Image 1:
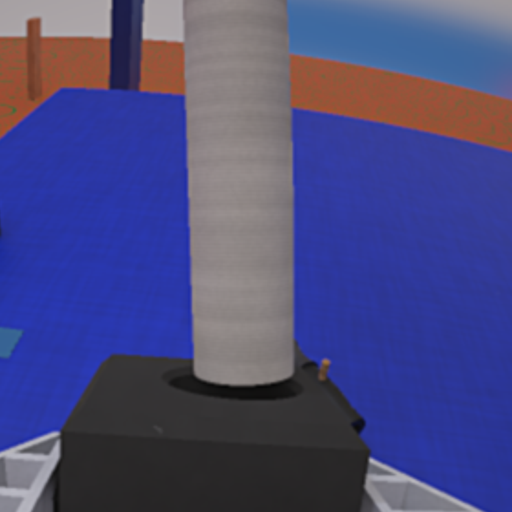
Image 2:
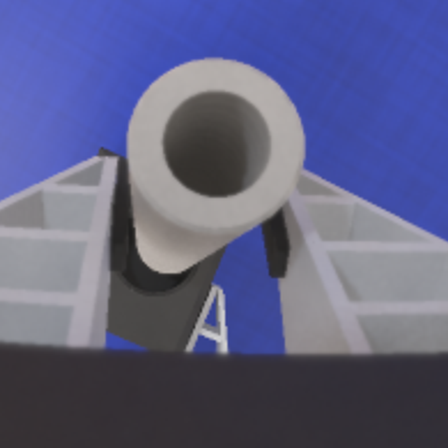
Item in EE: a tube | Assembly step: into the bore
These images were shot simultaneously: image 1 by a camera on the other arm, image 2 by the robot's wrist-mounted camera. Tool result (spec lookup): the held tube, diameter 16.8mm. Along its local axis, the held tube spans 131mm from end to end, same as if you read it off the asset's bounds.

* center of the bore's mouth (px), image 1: (232, 381)
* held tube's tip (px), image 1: (243, 371)
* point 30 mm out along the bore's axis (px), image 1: (248, 197)
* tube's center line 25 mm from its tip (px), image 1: (241, 222)
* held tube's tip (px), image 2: (169, 241)
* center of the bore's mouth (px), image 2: (156, 251)
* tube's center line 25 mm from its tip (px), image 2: (173, 233)
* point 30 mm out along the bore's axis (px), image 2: (173, 243)
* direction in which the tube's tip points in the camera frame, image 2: [-0.05, 0.23, 0.97]
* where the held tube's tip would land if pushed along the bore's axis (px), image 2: (168, 241)
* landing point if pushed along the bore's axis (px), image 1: (243, 377)
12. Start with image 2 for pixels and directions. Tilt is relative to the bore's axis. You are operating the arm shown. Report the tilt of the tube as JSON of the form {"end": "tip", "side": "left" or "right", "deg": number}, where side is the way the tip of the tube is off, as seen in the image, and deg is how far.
{"end": "tip", "side": "right", "deg": 6}
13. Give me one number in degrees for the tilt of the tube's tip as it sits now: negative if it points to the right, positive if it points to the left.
-6°
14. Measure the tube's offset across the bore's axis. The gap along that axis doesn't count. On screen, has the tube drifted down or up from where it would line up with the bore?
Up
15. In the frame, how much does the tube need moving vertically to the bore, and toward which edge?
3 mm, toward the bottom edge
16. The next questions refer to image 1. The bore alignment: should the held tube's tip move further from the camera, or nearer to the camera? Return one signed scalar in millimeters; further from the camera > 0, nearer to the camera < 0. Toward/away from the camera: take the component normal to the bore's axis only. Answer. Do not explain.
-4
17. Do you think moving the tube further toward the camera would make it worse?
No
